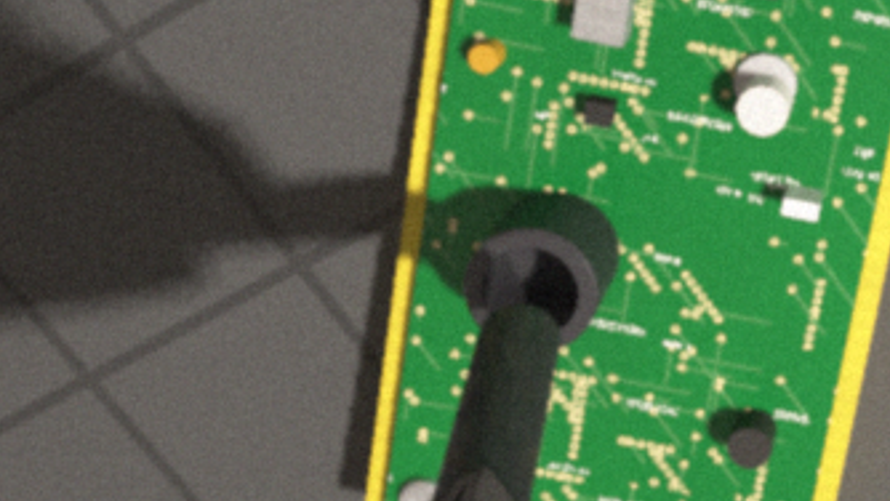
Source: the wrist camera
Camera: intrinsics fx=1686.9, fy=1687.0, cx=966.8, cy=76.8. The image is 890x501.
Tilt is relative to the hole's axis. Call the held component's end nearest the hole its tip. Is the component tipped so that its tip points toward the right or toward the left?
Its tip points toward the left.
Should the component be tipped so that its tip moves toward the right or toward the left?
Its tip should move toward the right.
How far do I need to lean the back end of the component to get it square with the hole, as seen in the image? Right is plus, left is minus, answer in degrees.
-7°
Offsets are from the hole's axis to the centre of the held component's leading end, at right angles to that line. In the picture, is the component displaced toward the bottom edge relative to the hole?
No
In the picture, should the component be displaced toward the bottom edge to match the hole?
Yes
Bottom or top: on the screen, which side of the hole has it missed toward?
top
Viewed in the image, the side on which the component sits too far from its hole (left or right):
Right
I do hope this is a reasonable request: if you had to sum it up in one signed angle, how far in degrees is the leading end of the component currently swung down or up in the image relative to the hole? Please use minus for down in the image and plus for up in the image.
+6°
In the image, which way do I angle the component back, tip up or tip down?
Tip down
